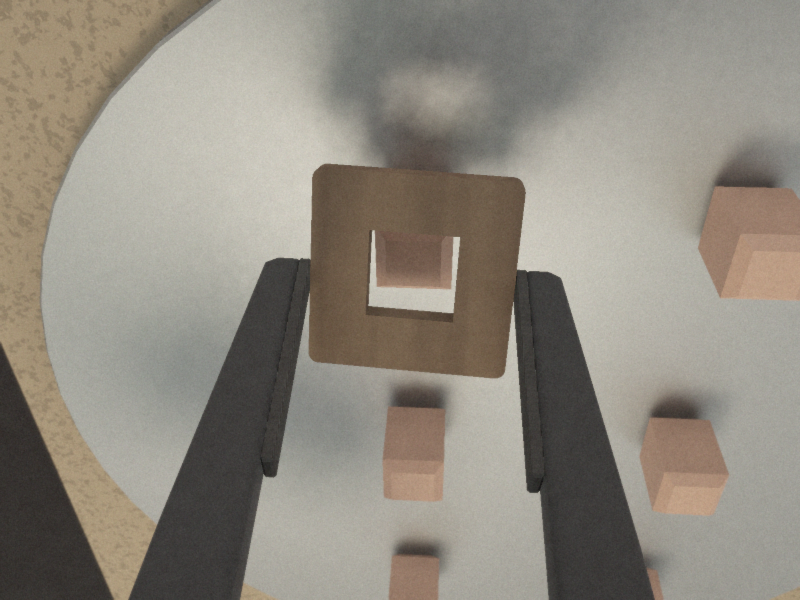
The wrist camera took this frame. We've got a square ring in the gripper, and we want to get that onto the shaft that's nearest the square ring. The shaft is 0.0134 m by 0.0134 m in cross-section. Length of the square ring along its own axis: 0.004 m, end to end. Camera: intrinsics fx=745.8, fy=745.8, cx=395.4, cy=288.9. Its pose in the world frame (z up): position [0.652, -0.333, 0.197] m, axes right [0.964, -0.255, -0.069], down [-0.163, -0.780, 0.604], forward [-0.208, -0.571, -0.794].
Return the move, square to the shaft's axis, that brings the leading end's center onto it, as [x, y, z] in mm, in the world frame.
[-1.5, -4.1, 0.0]

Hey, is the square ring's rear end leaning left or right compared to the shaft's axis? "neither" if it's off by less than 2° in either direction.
left

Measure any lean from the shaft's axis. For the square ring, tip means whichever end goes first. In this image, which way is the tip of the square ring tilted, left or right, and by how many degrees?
Right, 2.5 degrees

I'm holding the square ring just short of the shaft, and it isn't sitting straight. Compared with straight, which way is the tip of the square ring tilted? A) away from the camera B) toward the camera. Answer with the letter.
A

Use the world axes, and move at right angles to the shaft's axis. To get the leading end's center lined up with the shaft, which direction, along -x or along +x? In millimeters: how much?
1.5 mm -x

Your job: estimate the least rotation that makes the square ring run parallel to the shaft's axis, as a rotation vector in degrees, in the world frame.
[18, -3, 0]

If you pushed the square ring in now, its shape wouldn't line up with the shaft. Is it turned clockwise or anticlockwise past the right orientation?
It's turned clockwise past it.

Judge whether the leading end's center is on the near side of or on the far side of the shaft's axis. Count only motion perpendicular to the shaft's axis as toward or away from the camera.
near side

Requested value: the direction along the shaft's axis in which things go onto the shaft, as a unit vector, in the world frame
[0.00, 0.00, -1.00]
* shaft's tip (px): (413, 264)
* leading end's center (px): (413, 269)
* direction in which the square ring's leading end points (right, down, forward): [0.09, -0.32, 0.94]
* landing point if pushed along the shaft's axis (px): (415, 243)
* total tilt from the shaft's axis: 18.5°
